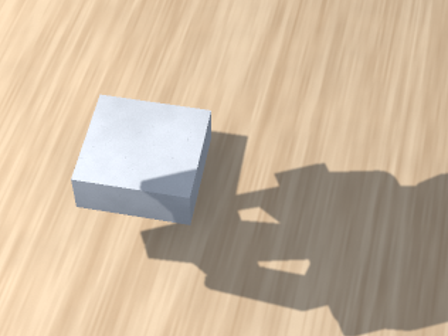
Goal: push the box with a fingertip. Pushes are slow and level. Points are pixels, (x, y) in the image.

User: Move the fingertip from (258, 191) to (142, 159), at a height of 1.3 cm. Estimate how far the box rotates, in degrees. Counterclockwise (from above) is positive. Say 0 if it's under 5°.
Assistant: 0
